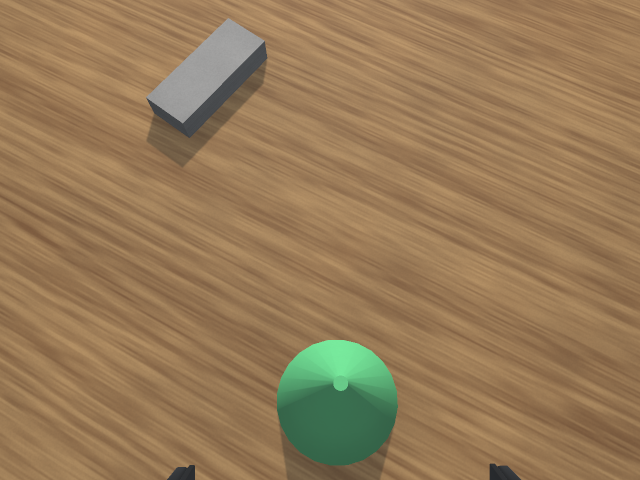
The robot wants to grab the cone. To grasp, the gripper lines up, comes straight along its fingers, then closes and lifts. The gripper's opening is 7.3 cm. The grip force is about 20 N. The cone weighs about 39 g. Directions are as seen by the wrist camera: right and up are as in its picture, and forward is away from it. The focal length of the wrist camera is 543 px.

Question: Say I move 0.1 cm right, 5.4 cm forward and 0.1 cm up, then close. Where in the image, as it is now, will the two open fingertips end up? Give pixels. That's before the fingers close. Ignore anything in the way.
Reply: (235, 408) and (444, 406)

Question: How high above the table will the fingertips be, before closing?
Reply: 3.1 cm

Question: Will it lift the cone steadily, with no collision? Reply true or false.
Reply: true

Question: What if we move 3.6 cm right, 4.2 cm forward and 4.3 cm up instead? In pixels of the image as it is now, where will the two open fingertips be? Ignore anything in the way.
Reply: (335, 291) and (559, 289)

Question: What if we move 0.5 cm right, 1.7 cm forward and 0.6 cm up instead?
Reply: (226, 430) and (488, 429)

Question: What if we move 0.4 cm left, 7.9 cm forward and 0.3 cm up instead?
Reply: (231, 384) and (417, 383)

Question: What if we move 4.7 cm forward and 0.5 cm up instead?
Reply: (227, 401) and (445, 400)
